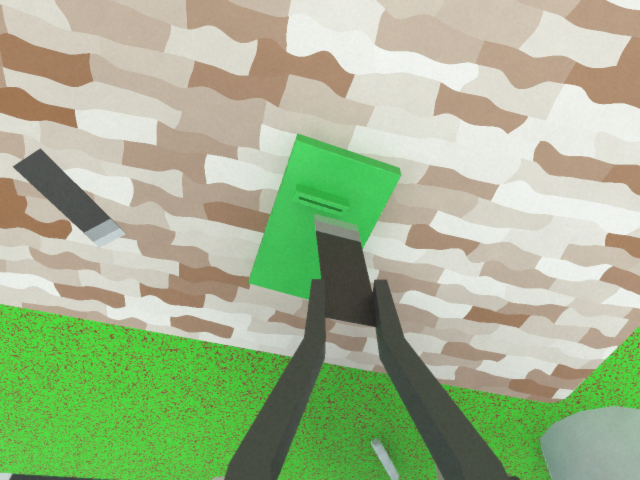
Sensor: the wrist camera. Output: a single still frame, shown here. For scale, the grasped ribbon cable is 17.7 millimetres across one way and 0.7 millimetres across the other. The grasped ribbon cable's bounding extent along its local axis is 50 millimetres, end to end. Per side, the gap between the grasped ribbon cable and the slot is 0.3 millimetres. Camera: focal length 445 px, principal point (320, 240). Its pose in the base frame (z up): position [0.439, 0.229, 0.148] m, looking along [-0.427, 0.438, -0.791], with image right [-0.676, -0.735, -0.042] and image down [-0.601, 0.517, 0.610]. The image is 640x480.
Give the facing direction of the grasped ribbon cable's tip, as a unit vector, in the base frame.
[0.11, 0.06, -0.99]
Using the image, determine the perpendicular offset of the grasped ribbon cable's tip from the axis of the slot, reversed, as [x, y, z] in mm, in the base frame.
[3.6, 5.1, 0.0]
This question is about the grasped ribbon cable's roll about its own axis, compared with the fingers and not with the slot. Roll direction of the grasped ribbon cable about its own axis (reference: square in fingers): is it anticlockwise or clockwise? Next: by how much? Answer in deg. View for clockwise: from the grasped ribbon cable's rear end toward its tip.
clockwise, 20.3 deg
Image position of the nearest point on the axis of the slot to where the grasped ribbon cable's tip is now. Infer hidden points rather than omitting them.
(319, 221)
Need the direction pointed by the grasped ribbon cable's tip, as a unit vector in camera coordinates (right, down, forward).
[-0.08, -0.64, 0.76]
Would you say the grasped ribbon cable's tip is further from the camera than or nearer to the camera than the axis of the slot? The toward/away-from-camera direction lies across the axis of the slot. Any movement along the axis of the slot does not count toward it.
nearer
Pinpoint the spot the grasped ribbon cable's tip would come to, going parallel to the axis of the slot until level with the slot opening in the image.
(336, 203)
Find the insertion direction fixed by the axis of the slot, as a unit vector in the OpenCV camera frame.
[0.04, -0.61, 0.79]
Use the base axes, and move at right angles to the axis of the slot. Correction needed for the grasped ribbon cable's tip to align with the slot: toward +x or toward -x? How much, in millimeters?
+x, 3.6 mm
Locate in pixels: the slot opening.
(320, 204)
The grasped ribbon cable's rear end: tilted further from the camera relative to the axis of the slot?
yes
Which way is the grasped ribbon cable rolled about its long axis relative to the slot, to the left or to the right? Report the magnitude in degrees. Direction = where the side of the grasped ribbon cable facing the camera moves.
right, 2.3 deg
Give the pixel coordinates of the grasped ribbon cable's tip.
(335, 220)
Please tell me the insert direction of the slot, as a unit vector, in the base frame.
[0.00, 0.00, -1.00]
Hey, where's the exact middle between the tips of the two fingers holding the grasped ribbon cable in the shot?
(348, 290)
